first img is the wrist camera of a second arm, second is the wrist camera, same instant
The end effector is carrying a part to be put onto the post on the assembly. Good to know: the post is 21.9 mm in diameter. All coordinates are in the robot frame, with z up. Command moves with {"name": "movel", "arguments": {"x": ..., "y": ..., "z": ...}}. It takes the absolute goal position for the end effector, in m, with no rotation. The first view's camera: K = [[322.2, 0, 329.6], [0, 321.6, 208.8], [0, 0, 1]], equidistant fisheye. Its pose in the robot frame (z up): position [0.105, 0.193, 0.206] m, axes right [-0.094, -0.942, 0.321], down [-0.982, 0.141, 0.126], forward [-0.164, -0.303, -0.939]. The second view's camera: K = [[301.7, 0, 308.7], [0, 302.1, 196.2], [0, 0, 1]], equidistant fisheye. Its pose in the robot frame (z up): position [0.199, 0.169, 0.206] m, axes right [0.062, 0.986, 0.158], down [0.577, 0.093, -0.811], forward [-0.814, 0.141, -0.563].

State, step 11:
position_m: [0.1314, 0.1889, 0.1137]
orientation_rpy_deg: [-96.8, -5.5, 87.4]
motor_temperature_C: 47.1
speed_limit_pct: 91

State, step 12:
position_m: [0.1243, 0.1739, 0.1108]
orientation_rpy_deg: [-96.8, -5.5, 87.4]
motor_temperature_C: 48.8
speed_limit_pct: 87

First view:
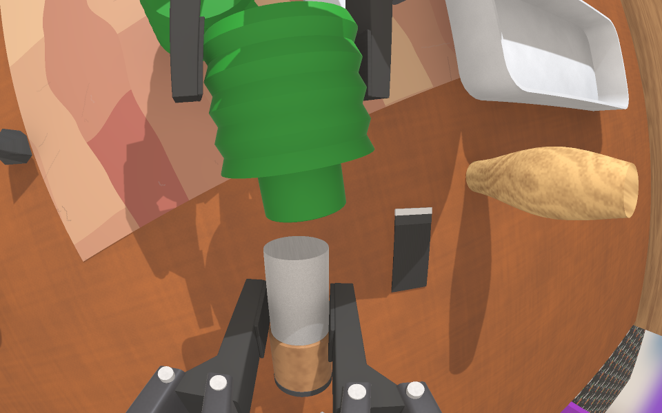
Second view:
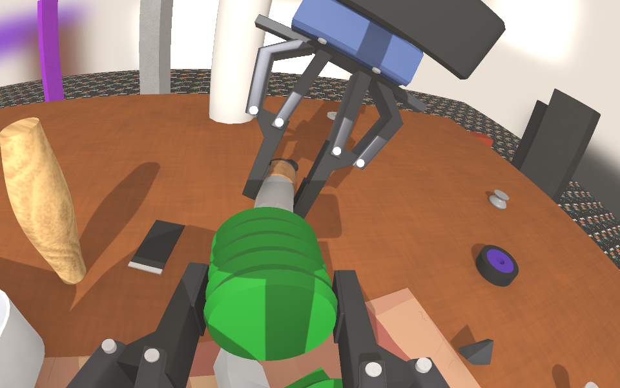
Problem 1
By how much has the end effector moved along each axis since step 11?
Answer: [-0.0071, -0.0150, -0.0029]
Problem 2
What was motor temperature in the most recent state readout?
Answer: 48.8 C
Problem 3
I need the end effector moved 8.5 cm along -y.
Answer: {"name": "movel", "arguments": {"x": 0.1243, "y": 0.0889, "z": 0.1108}}
